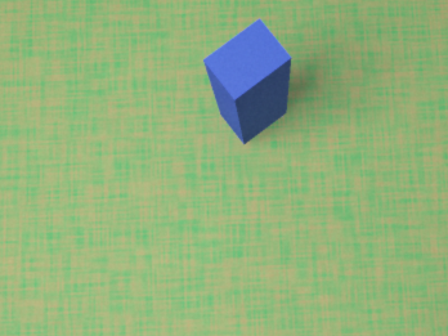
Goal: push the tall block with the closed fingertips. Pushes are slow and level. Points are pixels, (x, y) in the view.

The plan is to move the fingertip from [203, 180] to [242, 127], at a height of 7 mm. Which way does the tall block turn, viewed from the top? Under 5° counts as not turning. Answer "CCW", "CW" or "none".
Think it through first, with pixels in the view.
In the view, it goes mostly up.
The center of mass is at [250, 90]. Projected to the push's height, it's at [253, 111].
The push's line passes through the center of mass.
Pushing up, through the center of mass, slides it with almost no turn.
Answer: none
